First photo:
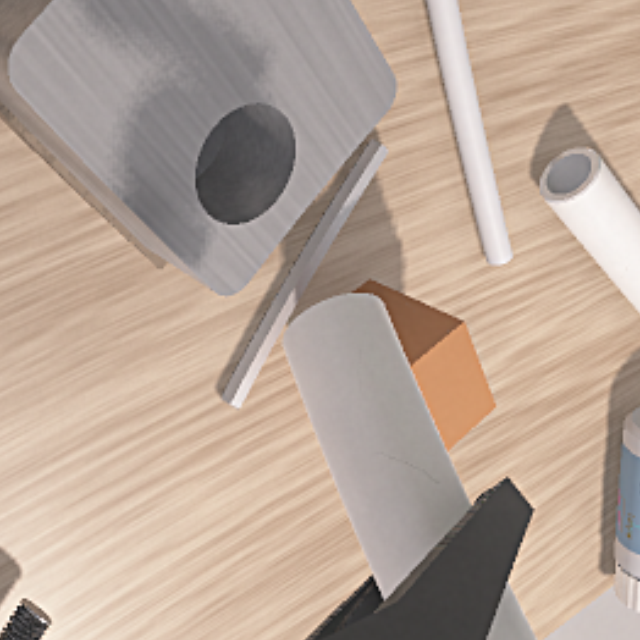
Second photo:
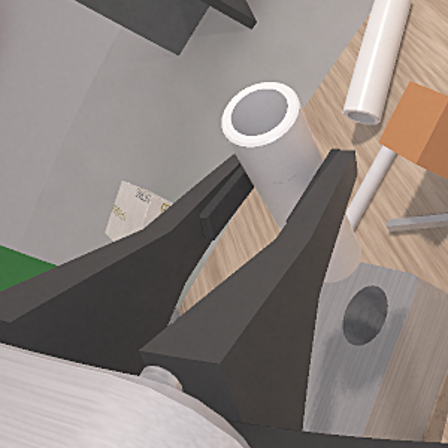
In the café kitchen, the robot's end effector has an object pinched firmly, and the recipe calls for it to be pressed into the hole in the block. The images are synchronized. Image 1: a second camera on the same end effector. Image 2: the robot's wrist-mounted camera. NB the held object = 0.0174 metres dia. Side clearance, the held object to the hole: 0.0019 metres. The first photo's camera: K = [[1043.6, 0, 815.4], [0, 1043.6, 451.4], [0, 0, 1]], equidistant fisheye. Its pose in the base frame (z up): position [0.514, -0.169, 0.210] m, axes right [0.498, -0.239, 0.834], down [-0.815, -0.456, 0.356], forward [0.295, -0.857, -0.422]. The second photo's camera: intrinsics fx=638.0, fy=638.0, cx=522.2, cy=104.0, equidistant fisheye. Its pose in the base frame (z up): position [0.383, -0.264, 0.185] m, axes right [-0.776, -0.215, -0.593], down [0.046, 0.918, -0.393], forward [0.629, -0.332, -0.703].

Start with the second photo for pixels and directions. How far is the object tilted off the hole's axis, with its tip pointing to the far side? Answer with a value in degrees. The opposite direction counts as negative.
29.9
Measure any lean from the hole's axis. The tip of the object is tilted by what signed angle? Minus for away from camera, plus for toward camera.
-29.9°
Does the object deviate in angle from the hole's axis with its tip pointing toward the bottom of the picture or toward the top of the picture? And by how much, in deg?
Down, 15.3°
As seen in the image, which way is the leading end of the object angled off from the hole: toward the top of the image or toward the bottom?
bottom
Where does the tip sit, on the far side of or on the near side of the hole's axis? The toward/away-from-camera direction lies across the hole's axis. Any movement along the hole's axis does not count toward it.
Near side
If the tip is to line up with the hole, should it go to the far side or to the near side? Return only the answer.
Far side
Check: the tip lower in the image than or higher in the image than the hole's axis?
Higher
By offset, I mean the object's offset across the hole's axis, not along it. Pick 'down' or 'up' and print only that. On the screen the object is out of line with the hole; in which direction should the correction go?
down
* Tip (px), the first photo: (333, 326)
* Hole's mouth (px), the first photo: (246, 164)
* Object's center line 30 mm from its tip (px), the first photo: (402, 494)
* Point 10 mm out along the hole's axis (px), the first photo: (280, 180)
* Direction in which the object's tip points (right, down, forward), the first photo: [-0.49, -0.85, 0.19]
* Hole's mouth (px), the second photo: (364, 315)
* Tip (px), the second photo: (331, 255)
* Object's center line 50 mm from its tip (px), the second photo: (278, 152)
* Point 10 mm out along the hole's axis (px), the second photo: (342, 304)
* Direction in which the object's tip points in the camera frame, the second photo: [0.00, 0.65, 0.76]
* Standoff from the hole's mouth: 30.6 mm
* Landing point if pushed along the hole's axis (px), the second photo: (403, 293)
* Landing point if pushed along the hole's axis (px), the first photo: (227, 262)
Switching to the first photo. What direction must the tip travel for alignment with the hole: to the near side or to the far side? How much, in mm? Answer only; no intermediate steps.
Near side, 6.7 mm
